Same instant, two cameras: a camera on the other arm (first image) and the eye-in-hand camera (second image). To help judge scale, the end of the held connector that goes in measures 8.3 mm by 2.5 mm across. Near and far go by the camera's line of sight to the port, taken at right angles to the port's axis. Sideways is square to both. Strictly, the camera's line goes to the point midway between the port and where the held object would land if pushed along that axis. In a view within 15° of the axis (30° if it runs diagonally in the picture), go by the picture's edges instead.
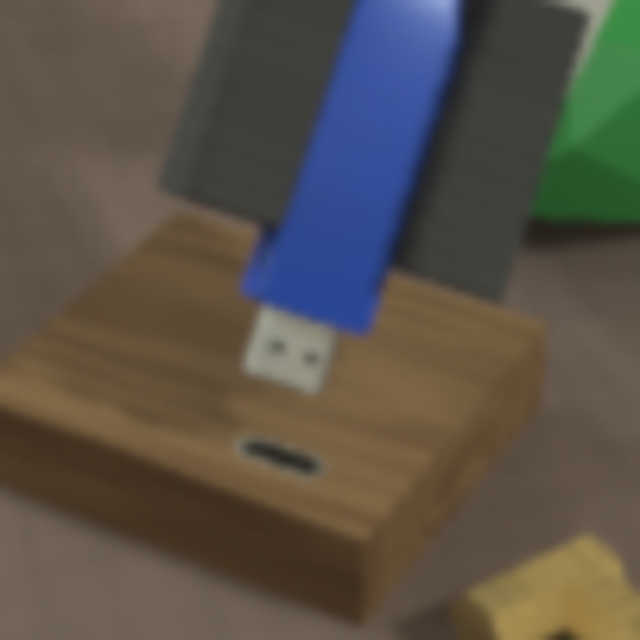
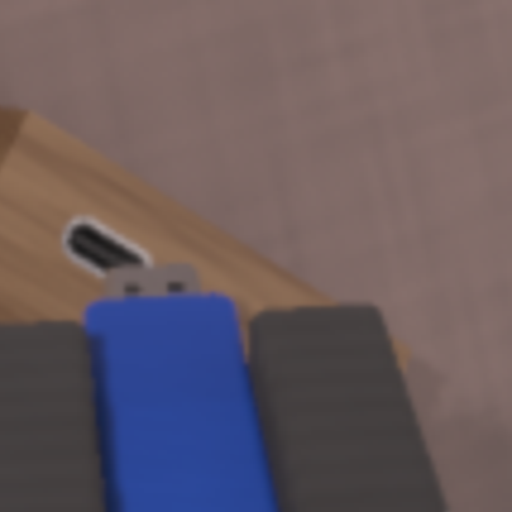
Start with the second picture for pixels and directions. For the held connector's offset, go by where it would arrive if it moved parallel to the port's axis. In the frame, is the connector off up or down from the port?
down
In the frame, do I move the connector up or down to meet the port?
up
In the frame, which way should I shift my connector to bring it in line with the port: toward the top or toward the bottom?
top
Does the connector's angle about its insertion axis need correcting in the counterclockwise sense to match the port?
No.
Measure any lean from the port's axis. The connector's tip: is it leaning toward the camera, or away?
away
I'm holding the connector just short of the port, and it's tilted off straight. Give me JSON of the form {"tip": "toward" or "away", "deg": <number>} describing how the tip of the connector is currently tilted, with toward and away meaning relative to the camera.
{"tip": "away", "deg": 11}
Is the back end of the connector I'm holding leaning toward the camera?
Yes.
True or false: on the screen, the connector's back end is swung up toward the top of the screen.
False
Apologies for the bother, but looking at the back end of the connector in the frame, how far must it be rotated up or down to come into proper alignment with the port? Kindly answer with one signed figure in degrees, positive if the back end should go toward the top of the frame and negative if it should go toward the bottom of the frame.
+33°
